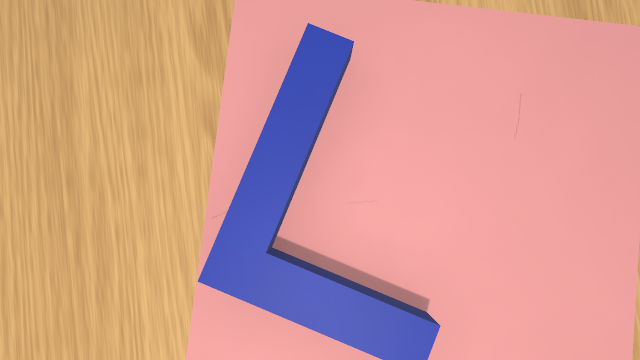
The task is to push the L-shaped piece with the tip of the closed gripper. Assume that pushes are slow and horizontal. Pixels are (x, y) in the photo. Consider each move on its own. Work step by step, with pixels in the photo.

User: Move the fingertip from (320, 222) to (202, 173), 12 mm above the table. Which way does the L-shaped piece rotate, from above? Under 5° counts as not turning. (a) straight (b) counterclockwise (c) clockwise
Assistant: Center of mass: (303, 218)
Looking along the push, its line passes 2 mm right of the center of mass.
That leaves almost no lever to turn it.
Answer: a

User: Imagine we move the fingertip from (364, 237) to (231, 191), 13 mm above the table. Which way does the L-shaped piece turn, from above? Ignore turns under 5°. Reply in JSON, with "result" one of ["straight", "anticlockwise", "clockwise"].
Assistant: Center of mass: (303, 218)
Looking along the push, its line passes 1 mm right of the center of mass.
That leaves almost no lever to turn it.
Answer: {"result": "straight"}

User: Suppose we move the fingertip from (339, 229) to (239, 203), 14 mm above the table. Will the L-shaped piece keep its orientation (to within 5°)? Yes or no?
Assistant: Center of mass: (303, 218)
Looking along the push, its line passes 1 mm left of the center of mass.
That leaves almost no lever to turn it.
Answer: Yes

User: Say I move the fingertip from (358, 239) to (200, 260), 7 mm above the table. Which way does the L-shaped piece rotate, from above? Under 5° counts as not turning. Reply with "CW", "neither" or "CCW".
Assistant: Center of mass: (303, 218)
Looking along the push, its line passes 16 mm left of the center of mass.
Pushing on the left turns it clockwise.
Answer: CW

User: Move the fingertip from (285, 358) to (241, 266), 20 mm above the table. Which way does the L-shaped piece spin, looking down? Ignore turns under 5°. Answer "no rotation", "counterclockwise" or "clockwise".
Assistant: Center of mass: (303, 218)
Looking along the push, its line passes 41 mm left of the center of mass.
Pushing on the left turns it clockwise.
Answer: clockwise

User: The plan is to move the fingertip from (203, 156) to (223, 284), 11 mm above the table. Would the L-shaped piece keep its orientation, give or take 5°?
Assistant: Center of mass: (303, 218)
Looking along the push, its line passes 51 mm right of the center of mass.
Pushing on the right turns it counterclockwise.
Answer: No.
